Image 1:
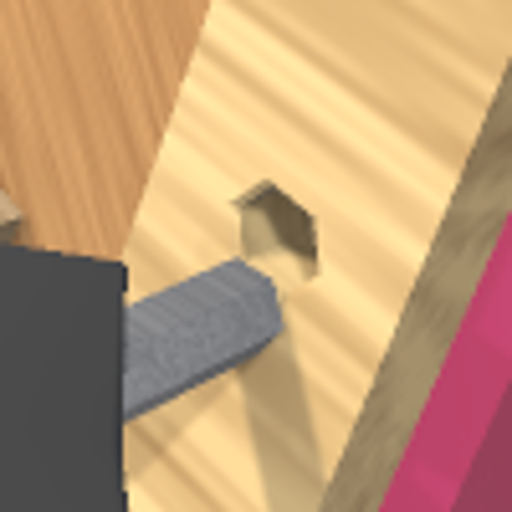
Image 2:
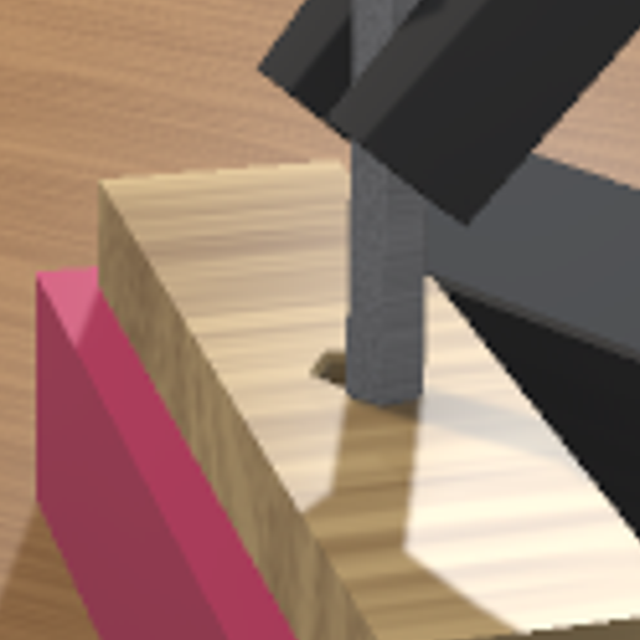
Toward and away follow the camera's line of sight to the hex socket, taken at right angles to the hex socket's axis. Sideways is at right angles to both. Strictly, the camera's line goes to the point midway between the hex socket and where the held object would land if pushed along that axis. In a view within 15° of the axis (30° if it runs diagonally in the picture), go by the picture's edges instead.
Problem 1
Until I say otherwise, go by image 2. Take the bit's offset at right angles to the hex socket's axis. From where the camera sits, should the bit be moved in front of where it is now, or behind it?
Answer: behind
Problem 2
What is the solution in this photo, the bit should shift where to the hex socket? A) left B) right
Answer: A
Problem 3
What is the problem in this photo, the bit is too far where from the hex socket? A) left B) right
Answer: B
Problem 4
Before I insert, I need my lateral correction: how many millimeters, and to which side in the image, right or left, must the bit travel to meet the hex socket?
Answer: 1 mm, left
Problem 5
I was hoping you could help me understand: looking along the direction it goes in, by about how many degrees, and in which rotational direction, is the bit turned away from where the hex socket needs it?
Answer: 10° counterclockwise
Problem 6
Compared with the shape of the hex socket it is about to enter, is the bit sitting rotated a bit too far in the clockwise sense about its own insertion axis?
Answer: No
